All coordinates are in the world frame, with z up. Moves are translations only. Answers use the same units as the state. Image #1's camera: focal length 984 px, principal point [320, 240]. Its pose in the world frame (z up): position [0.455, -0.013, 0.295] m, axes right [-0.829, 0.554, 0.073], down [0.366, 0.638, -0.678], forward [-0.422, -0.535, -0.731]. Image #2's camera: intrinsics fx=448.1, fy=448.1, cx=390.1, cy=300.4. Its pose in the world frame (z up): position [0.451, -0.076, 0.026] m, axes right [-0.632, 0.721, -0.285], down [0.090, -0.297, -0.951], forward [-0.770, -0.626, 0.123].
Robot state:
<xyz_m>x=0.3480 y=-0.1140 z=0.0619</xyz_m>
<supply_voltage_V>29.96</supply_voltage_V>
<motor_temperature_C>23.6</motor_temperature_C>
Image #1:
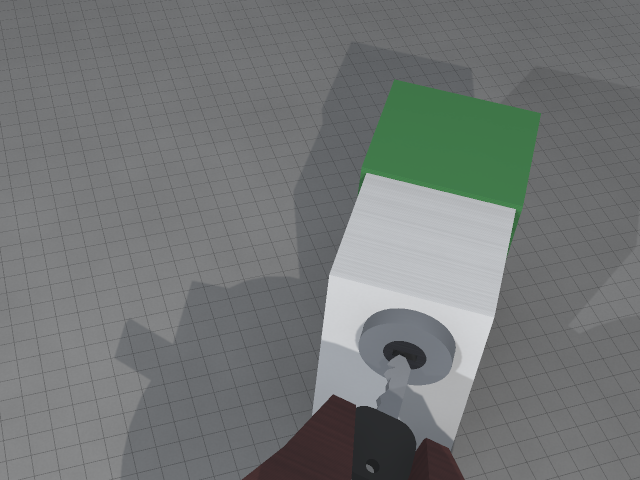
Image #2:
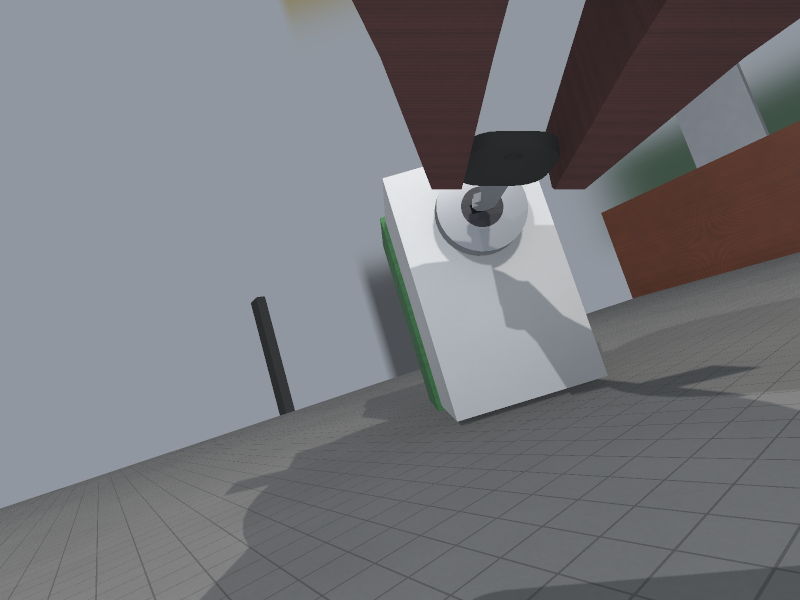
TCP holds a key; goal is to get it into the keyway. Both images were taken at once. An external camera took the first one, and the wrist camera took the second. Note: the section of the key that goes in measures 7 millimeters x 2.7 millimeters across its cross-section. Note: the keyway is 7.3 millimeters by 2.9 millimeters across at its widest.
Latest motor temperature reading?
23.6 C
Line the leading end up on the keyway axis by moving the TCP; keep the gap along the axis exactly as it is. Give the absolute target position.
x=0.3474 y=-0.1133 z=0.0621
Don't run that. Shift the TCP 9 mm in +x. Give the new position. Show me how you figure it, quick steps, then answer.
Now at x=0.3480 y=-0.1140 z=0.0619
Move by x=0.0090 y=0.0000 z=0.0000
x: 0.3480 + 0.0090 = 0.3570
y: -0.1140 + 0.0000 = -0.1140
z: 0.0619 + 0.0000 = 0.0619
Final answer: x=0.3570 y=-0.1140 z=0.0619
